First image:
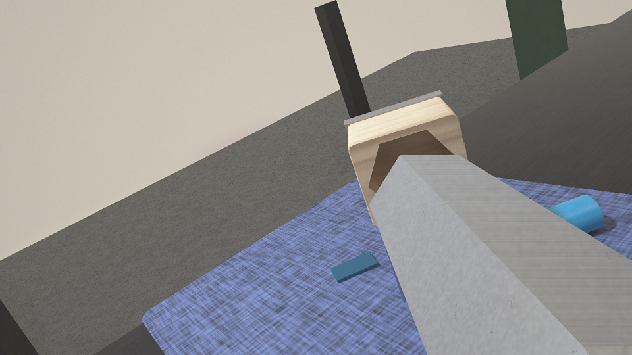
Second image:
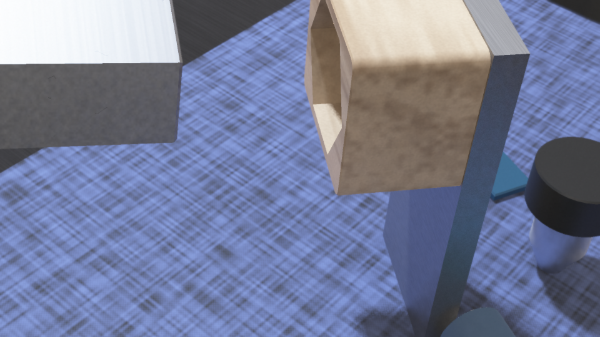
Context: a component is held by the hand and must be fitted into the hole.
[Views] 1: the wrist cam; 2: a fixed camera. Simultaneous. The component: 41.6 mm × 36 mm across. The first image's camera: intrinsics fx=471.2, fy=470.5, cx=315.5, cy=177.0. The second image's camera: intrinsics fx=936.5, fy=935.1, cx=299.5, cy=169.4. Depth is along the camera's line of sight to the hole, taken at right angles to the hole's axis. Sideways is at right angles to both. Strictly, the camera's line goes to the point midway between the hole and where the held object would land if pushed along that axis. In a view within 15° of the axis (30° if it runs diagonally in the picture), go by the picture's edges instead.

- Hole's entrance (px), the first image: [413, 173]
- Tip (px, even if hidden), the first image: [426, 203]
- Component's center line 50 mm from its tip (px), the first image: [470, 257]
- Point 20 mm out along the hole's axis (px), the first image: [420, 192]
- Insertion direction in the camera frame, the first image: [0.05, -0.38, 0.92]
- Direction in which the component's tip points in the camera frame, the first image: [0.00, -0.23, 0.97]
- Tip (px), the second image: [166, 69]
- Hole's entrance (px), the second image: [325, 75]
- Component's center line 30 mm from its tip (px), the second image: [39, 71]
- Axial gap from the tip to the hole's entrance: 40.5 mm
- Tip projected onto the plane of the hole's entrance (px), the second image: [326, 60]
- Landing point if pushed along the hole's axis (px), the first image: [411, 164]
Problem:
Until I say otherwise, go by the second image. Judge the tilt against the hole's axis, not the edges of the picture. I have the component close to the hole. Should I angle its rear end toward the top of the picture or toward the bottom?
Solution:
Bottom
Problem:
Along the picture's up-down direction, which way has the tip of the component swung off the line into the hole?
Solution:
Downward
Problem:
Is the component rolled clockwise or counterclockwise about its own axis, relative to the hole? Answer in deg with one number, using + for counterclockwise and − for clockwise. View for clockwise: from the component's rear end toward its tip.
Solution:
-19
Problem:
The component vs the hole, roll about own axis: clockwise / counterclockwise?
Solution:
Clockwise
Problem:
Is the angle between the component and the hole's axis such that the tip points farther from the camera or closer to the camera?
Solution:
Farther
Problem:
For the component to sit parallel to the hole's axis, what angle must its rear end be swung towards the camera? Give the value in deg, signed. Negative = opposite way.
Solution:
-9
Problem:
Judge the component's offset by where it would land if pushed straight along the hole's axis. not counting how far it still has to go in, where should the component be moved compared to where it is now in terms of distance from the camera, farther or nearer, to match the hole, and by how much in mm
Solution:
farther, 3.0 mm
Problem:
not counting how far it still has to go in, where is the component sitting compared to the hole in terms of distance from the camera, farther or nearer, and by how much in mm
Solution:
nearer, 3.0 mm
